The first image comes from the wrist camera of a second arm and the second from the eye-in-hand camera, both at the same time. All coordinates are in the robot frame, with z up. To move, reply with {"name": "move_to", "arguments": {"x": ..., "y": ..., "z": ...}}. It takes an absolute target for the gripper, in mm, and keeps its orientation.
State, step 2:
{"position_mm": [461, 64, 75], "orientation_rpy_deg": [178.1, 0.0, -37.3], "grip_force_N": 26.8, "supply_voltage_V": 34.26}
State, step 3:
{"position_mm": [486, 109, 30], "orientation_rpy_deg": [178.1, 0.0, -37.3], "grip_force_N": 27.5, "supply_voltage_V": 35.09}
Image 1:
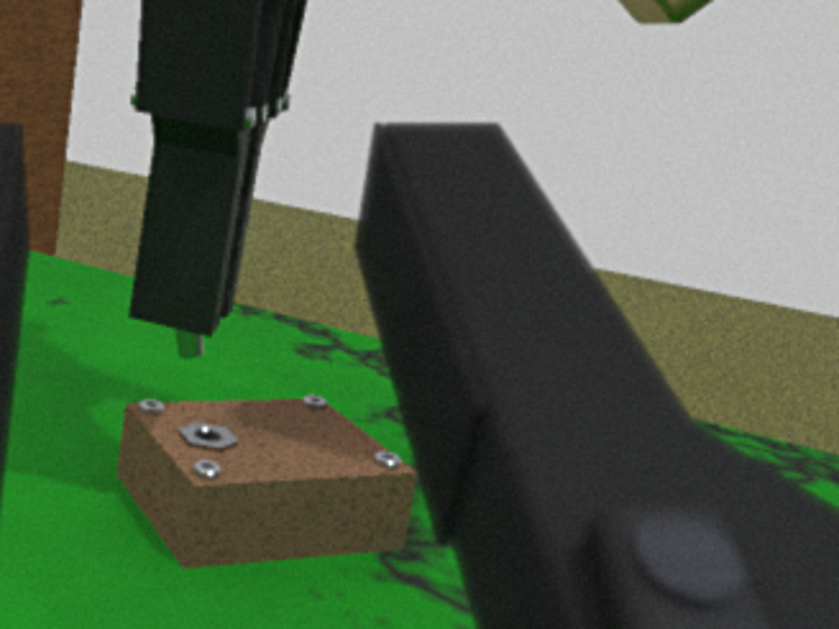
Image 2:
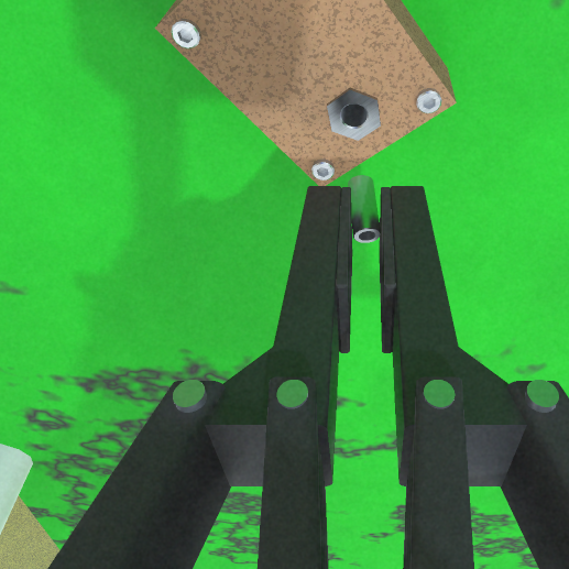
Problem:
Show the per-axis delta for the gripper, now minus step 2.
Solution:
[25, 45, -45]
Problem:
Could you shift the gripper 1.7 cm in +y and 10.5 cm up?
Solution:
{"name": "move_to", "arguments": {"x": 486, "y": 126, "z": 135}}
